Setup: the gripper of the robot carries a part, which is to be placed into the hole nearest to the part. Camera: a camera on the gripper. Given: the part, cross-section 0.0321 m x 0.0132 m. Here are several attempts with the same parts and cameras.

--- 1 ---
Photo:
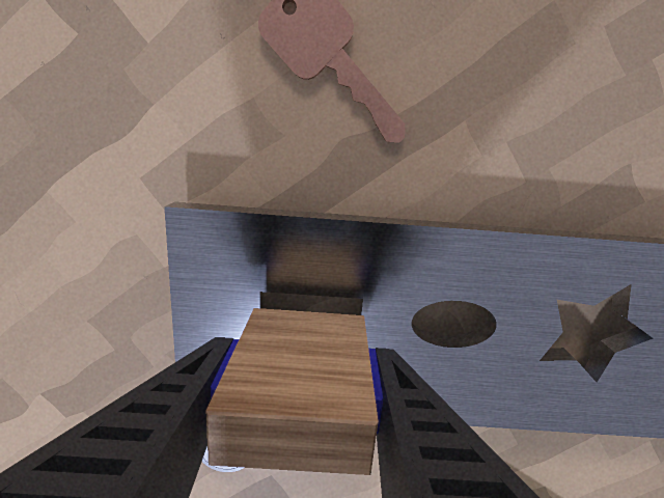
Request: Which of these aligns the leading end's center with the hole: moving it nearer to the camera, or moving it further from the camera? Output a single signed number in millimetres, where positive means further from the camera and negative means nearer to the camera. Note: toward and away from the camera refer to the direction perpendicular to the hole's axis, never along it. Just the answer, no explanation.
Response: 0.0
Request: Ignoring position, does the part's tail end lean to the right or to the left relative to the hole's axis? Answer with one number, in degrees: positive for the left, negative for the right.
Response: 0.0
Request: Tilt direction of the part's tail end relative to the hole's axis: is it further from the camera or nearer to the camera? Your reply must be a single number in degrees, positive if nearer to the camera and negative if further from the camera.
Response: 0.0
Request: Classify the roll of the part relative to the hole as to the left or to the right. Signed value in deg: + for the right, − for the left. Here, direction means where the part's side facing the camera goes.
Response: 0.0
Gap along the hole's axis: 9.9 mm

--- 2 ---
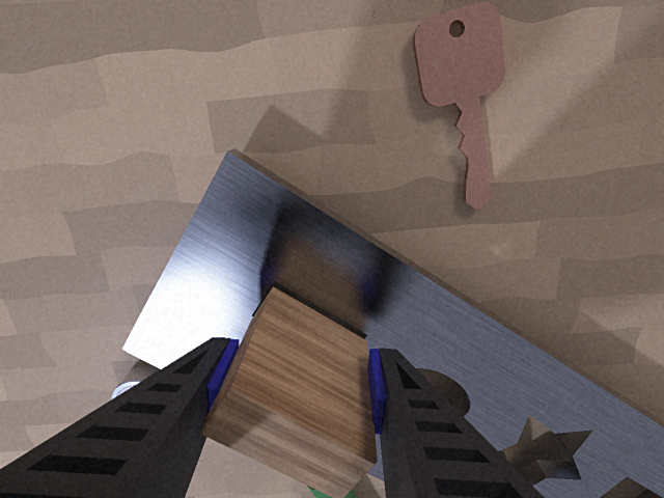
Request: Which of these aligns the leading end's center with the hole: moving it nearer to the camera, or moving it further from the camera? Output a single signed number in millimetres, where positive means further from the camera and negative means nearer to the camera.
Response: 0.0
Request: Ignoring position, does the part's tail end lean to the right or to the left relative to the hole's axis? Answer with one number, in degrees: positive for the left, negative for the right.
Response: -0.1
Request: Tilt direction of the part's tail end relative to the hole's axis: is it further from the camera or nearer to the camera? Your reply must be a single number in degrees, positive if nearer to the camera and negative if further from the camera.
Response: -0.1
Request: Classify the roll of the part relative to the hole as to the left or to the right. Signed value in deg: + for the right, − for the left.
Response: 0.0
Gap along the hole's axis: 2.3 mm
